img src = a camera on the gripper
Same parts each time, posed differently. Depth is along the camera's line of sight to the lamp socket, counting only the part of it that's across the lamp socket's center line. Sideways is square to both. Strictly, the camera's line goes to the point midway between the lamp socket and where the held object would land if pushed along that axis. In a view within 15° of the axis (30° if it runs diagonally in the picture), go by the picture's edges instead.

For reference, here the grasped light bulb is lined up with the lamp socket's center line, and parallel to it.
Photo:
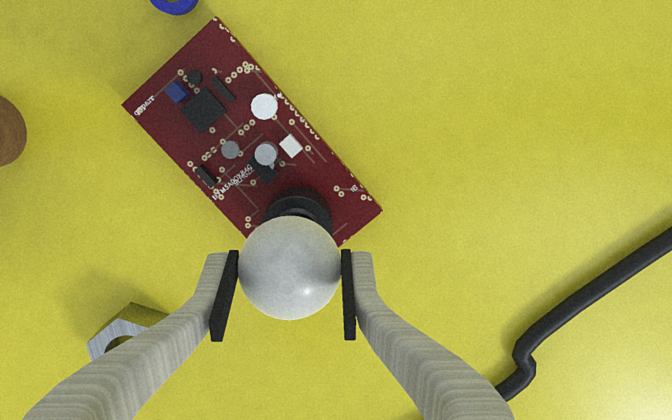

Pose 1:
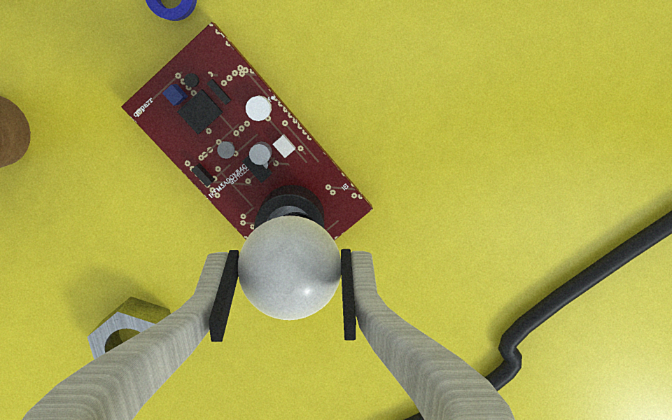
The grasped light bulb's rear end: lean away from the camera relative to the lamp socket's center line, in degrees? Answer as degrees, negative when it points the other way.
0

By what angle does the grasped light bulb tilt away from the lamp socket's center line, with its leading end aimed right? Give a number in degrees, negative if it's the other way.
0

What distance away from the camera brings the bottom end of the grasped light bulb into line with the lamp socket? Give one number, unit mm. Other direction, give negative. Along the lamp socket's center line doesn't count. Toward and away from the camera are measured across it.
1.6
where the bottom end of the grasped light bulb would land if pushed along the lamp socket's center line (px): [297, 225]
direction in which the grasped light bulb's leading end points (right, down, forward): [-0.02, -0.24, 0.97]
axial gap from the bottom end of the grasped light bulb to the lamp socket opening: 8.4 mm

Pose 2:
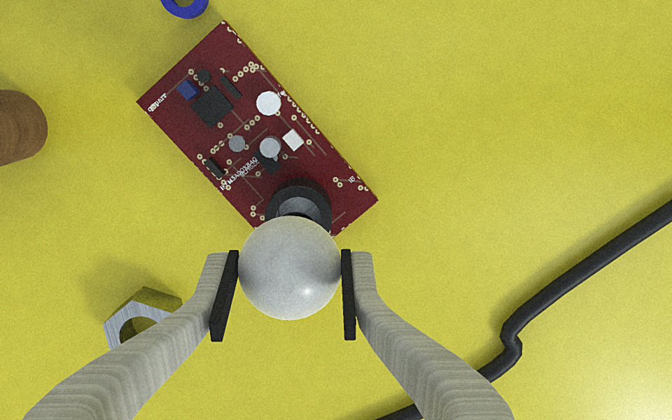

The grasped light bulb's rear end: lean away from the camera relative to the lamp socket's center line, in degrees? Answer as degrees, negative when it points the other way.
0

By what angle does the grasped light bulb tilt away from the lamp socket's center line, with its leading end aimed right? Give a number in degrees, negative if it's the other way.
0

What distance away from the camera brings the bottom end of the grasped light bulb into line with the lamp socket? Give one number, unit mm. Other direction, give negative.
-0.1
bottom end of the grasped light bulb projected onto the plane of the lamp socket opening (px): [298, 219]
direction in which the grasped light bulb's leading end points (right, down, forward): [-0.02, -0.25, 0.97]
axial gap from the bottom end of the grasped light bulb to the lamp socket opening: 15.5 mm

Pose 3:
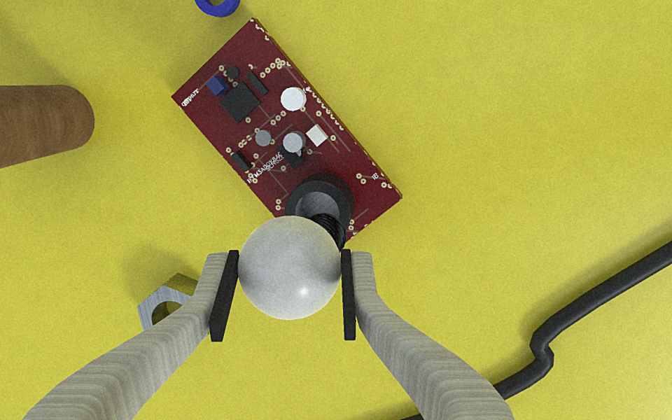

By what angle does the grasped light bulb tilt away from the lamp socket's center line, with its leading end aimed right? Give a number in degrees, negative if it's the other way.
7
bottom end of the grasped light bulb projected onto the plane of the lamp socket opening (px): [333, 218]
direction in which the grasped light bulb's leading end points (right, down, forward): [0.28, -0.24, 0.93]
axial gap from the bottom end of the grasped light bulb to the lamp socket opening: 18.3 mm

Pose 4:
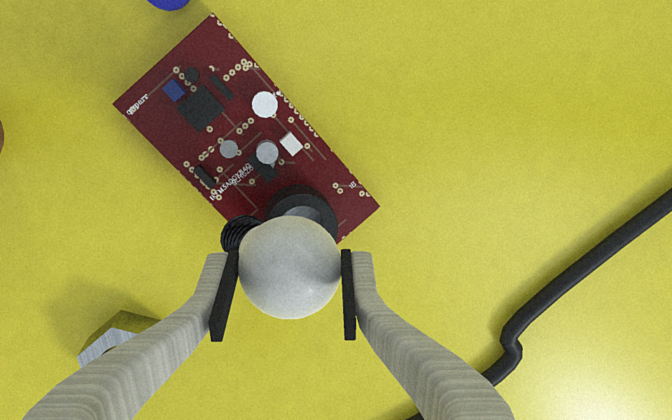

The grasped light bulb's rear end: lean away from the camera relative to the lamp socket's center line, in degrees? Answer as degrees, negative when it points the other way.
3

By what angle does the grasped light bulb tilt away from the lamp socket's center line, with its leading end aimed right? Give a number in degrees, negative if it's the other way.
-24
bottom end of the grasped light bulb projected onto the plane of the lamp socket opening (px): [241, 233]
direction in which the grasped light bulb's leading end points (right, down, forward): [-0.55, -0.22, 0.81]
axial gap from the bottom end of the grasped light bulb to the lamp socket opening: 2.8 mm

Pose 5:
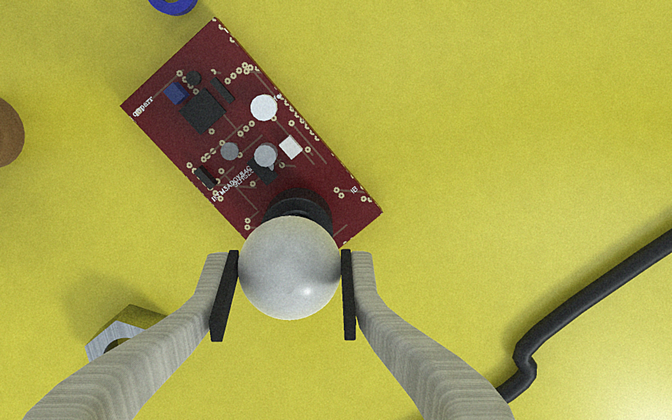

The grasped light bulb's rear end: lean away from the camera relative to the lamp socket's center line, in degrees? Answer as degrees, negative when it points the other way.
0

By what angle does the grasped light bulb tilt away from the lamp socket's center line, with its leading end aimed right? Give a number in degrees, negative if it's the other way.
0

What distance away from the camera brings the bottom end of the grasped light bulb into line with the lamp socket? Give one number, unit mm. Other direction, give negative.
0.3
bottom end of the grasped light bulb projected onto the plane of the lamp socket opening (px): [296, 232]
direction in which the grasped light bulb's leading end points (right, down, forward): [-0.02, -0.24, 0.97]
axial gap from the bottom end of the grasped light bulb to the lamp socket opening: 0.2 mm

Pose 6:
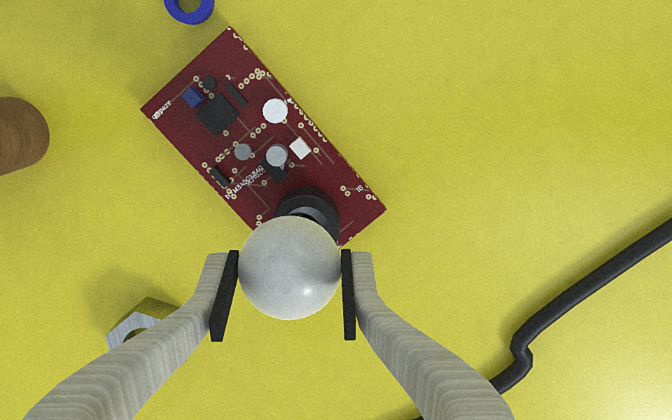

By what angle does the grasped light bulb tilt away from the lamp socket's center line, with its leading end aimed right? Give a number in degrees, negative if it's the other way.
2

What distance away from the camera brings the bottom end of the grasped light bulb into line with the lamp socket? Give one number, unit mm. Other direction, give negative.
1.6
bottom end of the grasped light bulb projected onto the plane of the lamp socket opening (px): [301, 223]
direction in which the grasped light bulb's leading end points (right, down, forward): [0.02, -0.24, 0.97]
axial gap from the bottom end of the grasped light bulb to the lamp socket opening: 10.9 mm

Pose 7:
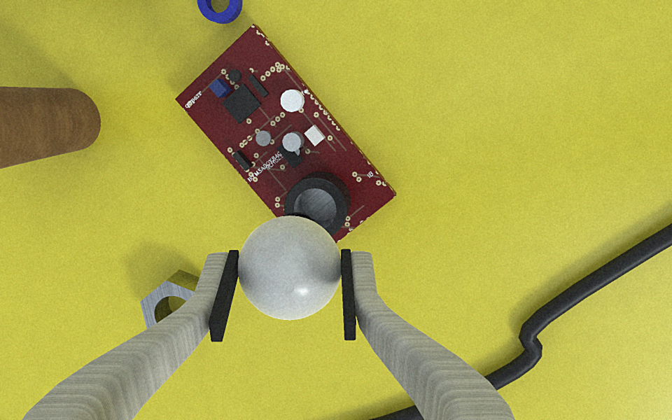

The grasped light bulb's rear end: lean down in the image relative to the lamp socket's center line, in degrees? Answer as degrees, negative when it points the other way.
1

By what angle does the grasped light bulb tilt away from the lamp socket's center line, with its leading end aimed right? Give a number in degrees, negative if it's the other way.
-8

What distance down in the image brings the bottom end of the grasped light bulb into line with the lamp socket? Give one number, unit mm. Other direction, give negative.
-1.3
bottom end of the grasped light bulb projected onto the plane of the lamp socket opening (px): [310, 213]
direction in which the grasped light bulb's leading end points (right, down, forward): [-0.02, -0.24, 0.97]
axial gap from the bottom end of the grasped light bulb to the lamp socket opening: 27.0 mm
